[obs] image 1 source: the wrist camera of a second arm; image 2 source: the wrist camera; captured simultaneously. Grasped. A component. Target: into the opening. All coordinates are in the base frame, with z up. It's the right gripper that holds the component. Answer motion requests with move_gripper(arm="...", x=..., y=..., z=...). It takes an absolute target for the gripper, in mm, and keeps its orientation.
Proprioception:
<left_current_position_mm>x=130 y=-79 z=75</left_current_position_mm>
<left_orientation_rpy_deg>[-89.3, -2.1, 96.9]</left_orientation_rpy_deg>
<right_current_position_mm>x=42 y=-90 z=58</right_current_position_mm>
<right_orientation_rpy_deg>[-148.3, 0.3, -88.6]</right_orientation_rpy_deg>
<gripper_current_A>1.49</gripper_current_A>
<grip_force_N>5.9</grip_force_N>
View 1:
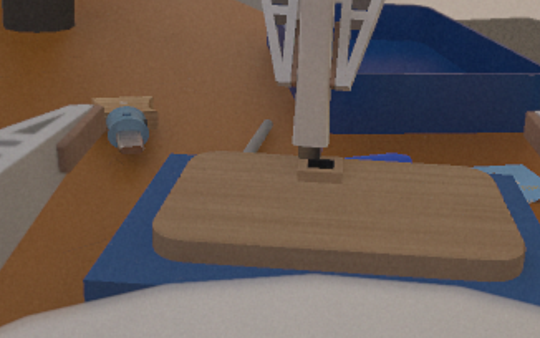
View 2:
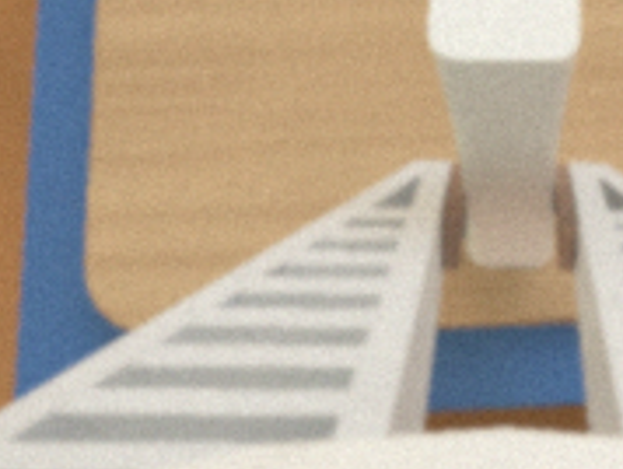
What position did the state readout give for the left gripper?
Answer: x=130 y=-79 z=75
